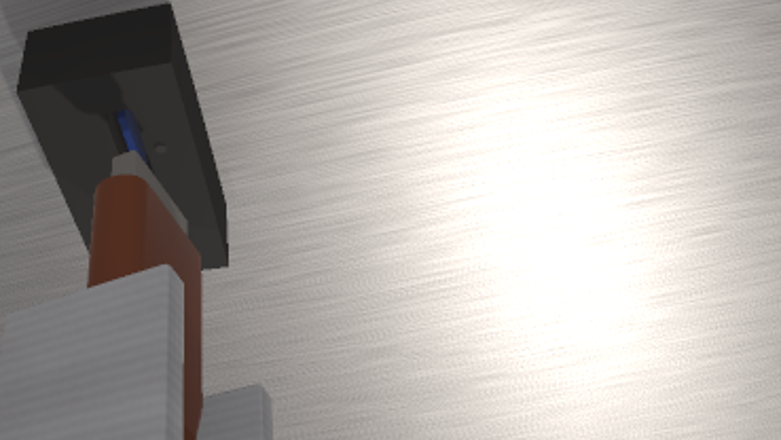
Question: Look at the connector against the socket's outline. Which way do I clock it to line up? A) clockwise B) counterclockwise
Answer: A
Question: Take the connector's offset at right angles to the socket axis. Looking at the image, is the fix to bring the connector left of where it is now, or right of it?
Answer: The fix is to bring it left.
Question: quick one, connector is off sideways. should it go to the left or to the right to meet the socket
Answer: to the left
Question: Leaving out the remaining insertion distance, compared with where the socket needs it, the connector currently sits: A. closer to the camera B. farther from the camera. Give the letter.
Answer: A
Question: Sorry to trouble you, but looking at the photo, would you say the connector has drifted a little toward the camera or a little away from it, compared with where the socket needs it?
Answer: toward
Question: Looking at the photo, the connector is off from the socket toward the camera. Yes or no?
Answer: Yes
